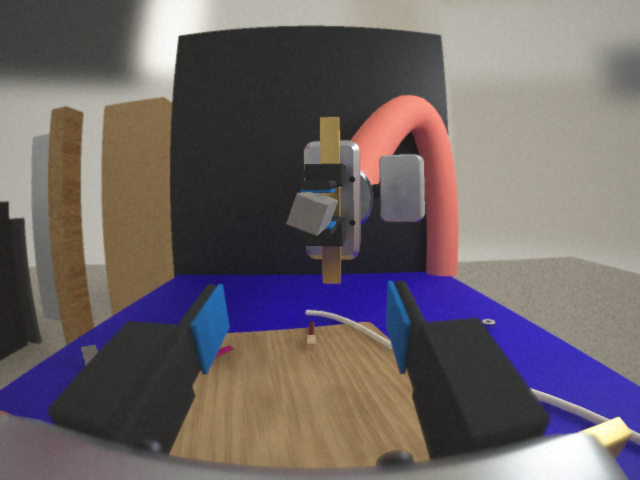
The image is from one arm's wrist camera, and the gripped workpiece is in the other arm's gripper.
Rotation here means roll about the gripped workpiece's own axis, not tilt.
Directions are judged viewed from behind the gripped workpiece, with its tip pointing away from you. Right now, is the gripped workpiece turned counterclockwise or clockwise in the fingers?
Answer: Counterclockwise
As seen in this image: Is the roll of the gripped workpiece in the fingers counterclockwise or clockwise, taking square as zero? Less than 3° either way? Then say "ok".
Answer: Clockwise
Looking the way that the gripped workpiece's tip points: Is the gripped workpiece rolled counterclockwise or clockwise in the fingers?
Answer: Counterclockwise
